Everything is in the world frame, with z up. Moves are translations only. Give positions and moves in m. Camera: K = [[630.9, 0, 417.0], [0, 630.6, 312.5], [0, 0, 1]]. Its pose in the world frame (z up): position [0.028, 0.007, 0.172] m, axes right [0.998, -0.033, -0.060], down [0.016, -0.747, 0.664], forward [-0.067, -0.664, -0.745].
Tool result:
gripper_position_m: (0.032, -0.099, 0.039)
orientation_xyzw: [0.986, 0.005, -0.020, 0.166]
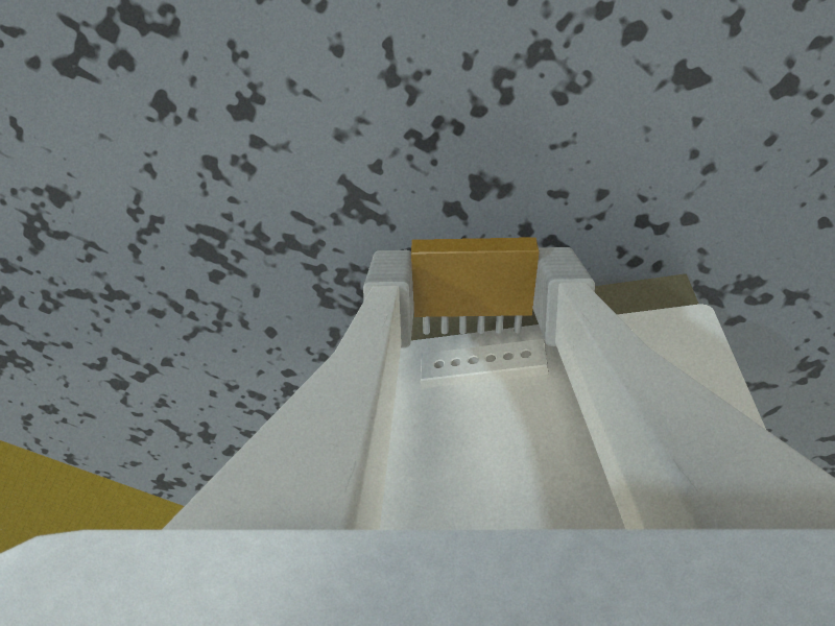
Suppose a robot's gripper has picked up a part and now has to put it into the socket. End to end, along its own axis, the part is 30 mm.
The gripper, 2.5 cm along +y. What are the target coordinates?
(0.032, -0.074, 0.039)
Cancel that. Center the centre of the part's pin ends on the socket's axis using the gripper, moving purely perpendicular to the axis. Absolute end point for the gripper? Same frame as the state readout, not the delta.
(0.033, -0.099, 0.040)
